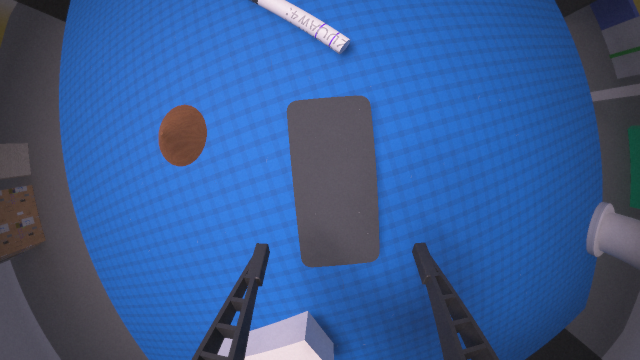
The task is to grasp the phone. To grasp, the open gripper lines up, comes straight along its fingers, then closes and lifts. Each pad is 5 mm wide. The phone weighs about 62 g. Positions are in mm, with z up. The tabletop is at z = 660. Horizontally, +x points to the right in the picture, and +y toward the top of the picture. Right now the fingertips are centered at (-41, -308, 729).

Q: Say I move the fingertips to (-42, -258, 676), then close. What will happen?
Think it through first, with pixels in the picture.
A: Open fingertips: (281, 158) and (390, 159)
Their height above the table: 16 mm
Way in: clear.
Between the pads: nothing. They close 7 mm short of it.
Answer: The fingers miss it, and close on air.

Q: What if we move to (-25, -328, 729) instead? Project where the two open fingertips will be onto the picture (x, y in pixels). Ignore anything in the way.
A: (296, 279) and (431, 274)

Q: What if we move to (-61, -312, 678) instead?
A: (259, 227) and (365, 229)

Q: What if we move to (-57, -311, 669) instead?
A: (266, 223) and (368, 224)

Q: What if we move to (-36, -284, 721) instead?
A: (278, 204) and (418, 204)
